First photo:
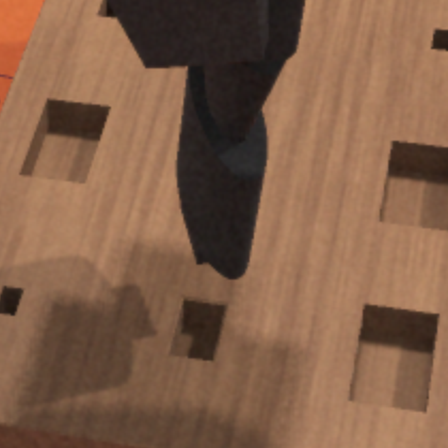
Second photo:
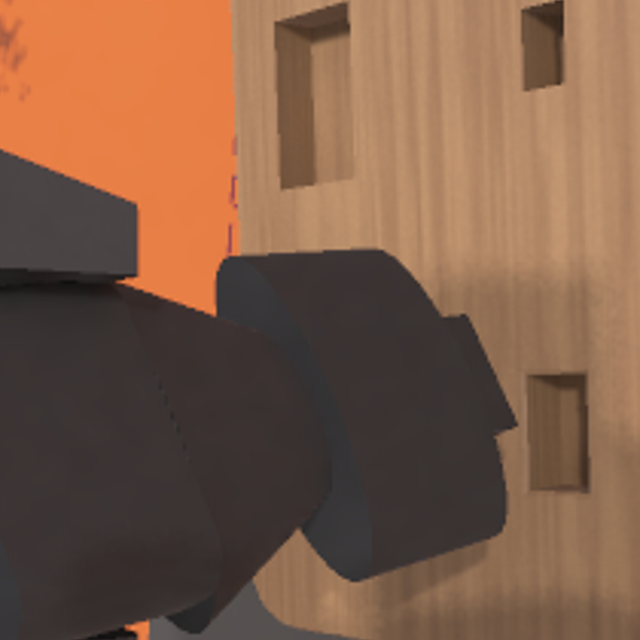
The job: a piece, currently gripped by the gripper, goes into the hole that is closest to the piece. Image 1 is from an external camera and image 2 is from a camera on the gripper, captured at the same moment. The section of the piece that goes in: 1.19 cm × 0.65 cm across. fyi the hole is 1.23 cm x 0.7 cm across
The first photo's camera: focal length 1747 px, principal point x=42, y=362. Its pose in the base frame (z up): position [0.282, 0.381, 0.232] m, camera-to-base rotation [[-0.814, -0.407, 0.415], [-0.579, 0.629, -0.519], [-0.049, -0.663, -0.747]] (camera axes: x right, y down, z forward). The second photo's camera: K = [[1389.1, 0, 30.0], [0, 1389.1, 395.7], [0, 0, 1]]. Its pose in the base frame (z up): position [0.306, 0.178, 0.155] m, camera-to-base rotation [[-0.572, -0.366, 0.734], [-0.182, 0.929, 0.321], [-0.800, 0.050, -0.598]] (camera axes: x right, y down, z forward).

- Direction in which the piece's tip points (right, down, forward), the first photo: [-0.02, 0.61, 0.79]
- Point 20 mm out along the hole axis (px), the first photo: x=199, y=238
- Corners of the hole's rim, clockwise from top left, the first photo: x=183, y=297, x=226, y=303, x=212, y=359, x=168, y=353
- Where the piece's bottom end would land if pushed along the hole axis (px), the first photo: x=206, y=301
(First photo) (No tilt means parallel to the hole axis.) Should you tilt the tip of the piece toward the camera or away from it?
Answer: toward
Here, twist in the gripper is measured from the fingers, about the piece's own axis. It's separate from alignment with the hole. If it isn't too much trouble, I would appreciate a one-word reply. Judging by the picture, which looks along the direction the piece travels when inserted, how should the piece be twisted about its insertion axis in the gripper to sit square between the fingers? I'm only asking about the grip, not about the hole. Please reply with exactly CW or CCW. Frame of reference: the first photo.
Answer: CW
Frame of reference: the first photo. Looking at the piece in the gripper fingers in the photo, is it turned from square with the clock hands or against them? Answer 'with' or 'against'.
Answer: against
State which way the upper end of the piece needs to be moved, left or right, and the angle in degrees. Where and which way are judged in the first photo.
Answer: Left, 4 degrees
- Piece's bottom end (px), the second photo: x=467, y=382
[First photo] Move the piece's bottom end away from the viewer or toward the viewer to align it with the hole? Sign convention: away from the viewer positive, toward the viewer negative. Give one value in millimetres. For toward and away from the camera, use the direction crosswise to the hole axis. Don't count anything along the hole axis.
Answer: -5.8
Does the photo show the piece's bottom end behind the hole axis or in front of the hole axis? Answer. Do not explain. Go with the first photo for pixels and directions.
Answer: Behind
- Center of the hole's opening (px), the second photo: x=554, y=433
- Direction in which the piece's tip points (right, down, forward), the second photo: [0.74, -0.10, 0.66]
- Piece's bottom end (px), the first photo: x=208, y=235
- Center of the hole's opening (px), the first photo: x=197, y=328
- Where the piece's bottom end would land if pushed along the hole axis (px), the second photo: x=555, y=376
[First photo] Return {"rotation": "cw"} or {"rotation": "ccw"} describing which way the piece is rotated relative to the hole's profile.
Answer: {"rotation": "ccw"}
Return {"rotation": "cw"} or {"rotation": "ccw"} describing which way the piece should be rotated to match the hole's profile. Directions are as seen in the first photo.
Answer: {"rotation": "cw"}
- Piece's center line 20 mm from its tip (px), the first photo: x=221, y=144
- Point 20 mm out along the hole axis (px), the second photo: x=435, y=447
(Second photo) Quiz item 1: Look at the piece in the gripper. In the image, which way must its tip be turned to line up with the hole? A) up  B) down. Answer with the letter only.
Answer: B
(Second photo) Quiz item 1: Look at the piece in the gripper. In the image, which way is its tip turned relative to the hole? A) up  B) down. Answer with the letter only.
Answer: A
